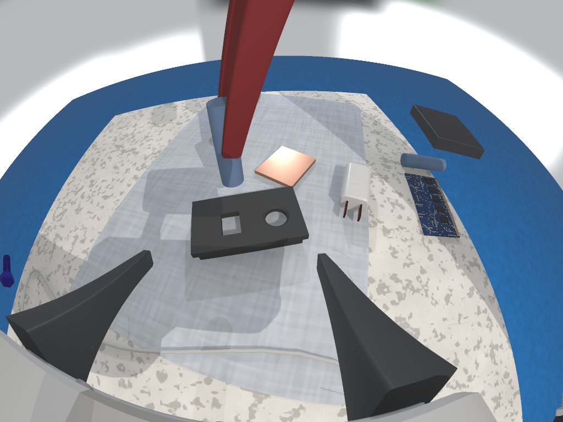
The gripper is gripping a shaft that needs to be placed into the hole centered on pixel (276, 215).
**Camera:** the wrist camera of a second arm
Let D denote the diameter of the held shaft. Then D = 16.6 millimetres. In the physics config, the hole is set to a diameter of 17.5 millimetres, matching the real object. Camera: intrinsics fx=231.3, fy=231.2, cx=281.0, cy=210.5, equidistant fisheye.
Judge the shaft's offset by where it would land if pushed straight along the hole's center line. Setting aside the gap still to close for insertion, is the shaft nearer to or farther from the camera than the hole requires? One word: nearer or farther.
farther
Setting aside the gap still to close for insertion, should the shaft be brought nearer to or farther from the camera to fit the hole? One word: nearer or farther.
nearer
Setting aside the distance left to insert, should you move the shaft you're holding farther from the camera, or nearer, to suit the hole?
Nearer
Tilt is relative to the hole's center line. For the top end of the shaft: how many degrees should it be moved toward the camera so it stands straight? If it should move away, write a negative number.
+3°
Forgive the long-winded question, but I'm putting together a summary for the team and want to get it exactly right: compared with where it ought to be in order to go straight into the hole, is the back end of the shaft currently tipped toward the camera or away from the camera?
Away
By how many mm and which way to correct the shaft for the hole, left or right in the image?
29.4 mm right
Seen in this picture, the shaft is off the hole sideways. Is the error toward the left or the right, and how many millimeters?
Toward the left, 29.4 mm
